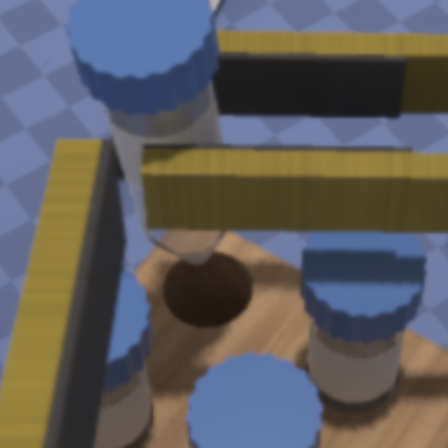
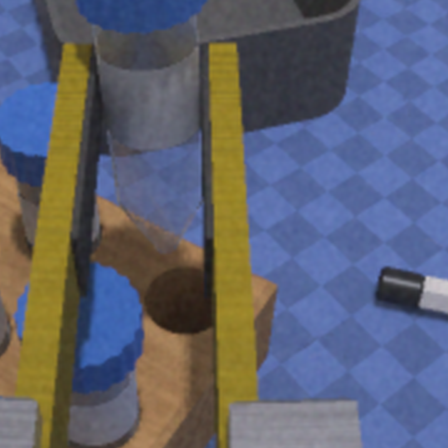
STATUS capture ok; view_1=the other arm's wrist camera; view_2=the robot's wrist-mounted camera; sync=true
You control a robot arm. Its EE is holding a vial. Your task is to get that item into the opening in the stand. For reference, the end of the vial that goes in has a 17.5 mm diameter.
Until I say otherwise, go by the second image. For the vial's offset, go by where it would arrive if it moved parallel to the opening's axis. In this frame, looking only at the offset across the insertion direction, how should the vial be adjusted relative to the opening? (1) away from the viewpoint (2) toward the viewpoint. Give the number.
2
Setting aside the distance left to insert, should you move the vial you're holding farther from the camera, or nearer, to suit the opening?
Nearer
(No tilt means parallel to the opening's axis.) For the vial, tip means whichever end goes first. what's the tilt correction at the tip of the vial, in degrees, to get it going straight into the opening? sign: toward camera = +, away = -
-5°
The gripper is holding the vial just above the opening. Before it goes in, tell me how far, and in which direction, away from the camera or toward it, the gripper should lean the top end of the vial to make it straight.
5 degrees, toward the camera
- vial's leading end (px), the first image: x=197, y=254
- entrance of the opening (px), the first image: x=208, y=288
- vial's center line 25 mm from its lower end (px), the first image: x=180, y=183
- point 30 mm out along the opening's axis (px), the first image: x=202, y=203
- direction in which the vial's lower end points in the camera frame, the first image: [0.04, 0.54, 0.84]
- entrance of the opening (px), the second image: x=185, y=300
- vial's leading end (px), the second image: x=166, y=245
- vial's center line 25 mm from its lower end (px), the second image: x=157, y=156
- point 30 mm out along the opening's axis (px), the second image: x=185, y=215
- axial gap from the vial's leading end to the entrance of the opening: 18.7 mm
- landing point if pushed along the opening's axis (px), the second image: x=167, y=295
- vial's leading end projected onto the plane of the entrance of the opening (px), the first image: x=201, y=305
